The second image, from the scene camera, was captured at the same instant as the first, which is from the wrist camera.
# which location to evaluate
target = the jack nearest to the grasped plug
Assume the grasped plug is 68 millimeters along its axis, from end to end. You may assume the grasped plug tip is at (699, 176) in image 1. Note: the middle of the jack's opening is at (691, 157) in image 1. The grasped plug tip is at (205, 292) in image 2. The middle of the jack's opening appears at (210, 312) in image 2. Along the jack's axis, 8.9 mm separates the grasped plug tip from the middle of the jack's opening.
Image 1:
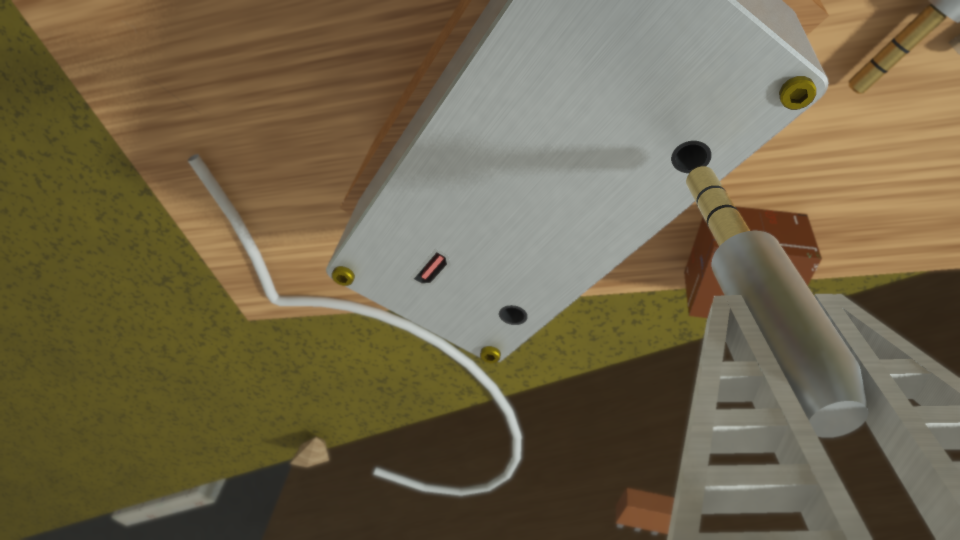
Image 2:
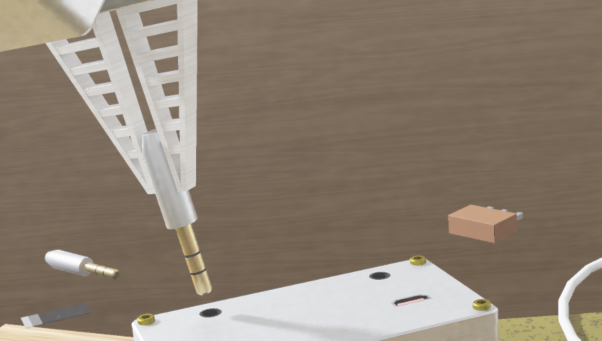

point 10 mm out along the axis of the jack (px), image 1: (694, 182)
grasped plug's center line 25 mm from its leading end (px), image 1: (736, 242)
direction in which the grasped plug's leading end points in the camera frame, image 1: [-0.02, -0.63, 0.78]
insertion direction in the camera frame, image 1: [0.15, -0.69, 0.71]
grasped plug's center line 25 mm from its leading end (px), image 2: (186, 234)
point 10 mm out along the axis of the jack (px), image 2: (207, 289)
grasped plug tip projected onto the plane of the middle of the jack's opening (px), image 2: (207, 313)
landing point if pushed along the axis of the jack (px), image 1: (695, 154)
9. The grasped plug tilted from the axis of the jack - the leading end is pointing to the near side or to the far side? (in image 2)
near side
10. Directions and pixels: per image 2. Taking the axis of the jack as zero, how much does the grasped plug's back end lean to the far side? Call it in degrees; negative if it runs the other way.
+3
